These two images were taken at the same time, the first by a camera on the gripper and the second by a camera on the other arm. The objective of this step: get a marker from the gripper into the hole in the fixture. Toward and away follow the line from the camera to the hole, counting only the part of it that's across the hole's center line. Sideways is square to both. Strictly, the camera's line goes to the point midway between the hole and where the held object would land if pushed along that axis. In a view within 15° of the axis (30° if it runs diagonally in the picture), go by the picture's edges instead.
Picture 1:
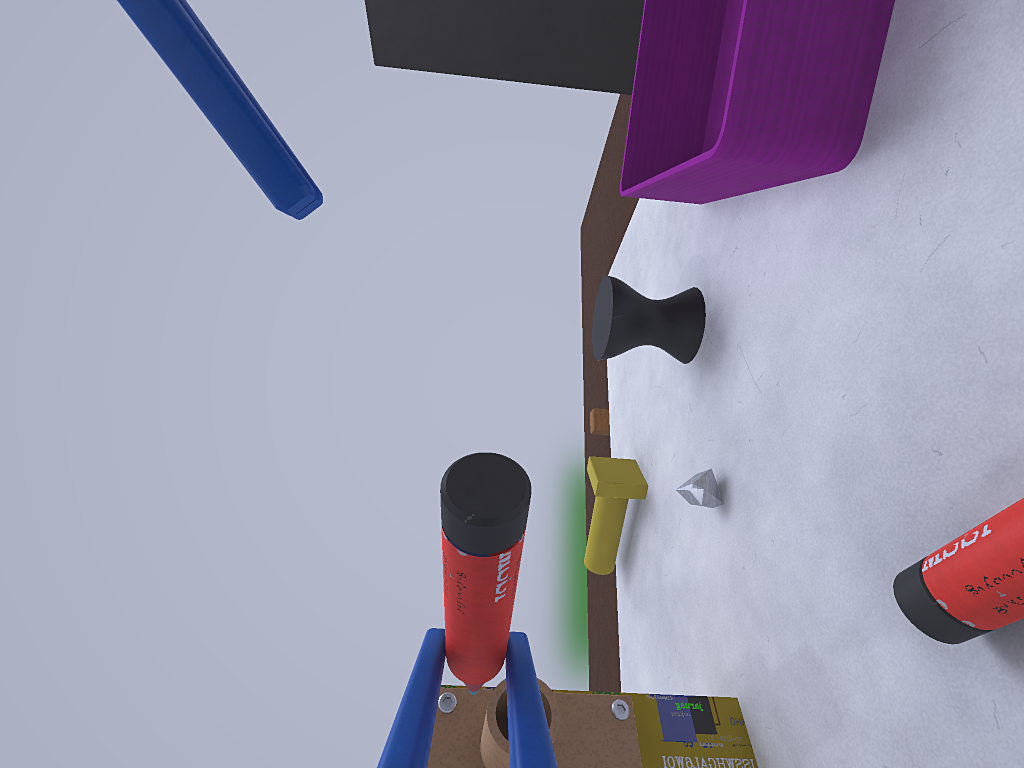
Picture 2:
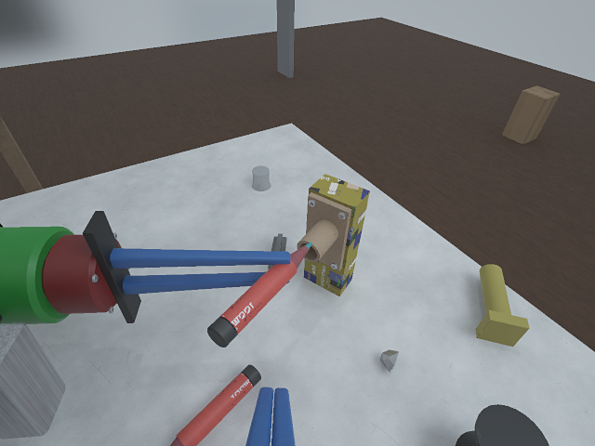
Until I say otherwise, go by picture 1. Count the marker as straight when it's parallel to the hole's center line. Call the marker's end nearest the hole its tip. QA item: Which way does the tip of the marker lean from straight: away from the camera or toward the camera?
The tip leans 2° away from the camera.
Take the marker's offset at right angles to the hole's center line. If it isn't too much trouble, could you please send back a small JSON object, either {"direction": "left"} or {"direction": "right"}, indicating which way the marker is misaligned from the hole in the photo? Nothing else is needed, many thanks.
{"direction": "left"}
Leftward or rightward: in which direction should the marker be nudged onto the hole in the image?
Rightward
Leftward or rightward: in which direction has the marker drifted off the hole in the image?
Leftward
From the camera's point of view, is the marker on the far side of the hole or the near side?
The far side
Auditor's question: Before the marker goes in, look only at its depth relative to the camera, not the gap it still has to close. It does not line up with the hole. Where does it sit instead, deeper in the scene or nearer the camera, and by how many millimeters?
Deeper in the scene, 0.7 mm
